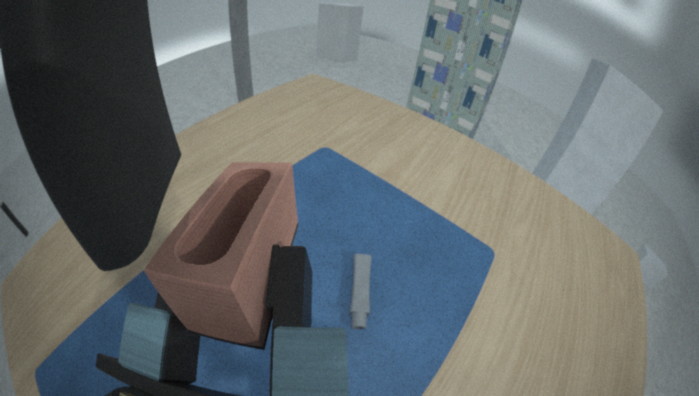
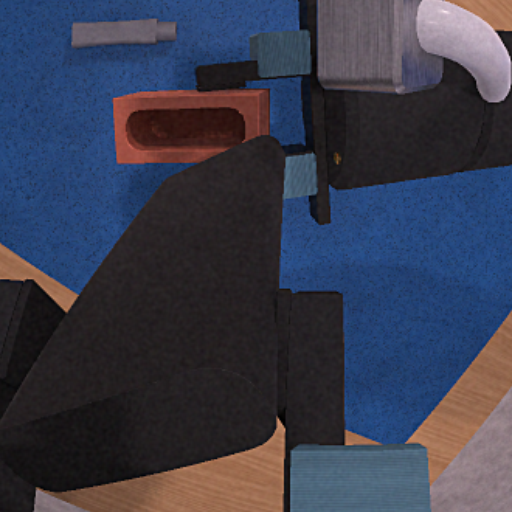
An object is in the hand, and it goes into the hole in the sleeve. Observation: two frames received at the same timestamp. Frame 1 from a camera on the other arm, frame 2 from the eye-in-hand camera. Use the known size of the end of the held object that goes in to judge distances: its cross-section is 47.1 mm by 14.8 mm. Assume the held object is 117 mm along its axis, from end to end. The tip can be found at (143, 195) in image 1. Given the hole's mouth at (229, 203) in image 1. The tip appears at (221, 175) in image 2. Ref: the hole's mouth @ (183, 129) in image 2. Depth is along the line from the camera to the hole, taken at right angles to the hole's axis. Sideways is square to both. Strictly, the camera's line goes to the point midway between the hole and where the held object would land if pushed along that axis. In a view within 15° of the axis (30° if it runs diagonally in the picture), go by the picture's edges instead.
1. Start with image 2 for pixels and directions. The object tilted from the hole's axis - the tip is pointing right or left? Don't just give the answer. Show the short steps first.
Tip at (221, 175)
50 mm back along its center line: (193, 235)
If it were straight, that would be at (177, 225)
The difference has a component of 14.6 px right
At about 3.73 px/mm, that's 14.6 / 3.73 = 3.9 mm
Its back end leans asin(3.9 / 50) = 4° that way, so its tip points left
Final answer: left
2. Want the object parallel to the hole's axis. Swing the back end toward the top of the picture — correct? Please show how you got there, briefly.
Tip at (221, 175)
50 mm back along its center line: (193, 235)
If it were straight, that would be at (177, 225)
The difference has a component of 10.3 px toward the bottom of the picture
At about 3.79 px/mm, that's 10.3 / 3.79 = 2.7 mm
Its back end leans asin(2.7 / 50) = 3° that way, so its tip points toward the top of the picture
Final answer: yes
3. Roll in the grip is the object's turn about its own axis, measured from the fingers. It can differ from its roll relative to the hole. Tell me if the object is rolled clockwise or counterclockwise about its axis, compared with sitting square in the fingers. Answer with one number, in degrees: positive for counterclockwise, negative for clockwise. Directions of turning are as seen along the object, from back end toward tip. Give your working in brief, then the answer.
Across its tip, its midline runs from (211, 156) to (230, 193)
Square in the fingers, that would run from (219, 154) to (222, 195)
So it's rolled about 21° counterclockwise
Final answer: 21
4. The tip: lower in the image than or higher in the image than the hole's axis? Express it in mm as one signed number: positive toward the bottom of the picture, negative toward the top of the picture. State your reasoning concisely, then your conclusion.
Tip at (221, 175), hole at (183, 129)
Gap along the axis ≈ 13.3 mm
Pushed straight in, it lands at (229, 166)
Its miss has a component of 39.1 px toward the bottom of the picture
Scale that way ≈ 2.64 px/mm
Offset = 39.1 / 2.64 = 14.8 mm
Final answer: 14.8
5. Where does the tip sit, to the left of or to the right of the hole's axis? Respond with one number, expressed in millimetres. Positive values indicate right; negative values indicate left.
16.9
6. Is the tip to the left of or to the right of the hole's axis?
right
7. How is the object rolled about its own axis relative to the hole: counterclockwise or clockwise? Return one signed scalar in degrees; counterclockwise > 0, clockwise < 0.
23
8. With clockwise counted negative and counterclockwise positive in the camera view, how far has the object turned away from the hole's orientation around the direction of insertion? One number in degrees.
+23°
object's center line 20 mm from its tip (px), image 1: (112, 119)
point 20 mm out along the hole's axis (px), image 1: (214, 139)
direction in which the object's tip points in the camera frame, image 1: [0.02, 0.80, 0.61]
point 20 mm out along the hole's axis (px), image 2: (165, 139)
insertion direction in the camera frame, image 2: [-0.06, -0.33, 0.94]
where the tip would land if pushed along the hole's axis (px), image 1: (162, 237)
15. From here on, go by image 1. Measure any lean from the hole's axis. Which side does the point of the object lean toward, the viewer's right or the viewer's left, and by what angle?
The viewer's right, 5°
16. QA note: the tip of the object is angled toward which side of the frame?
Right
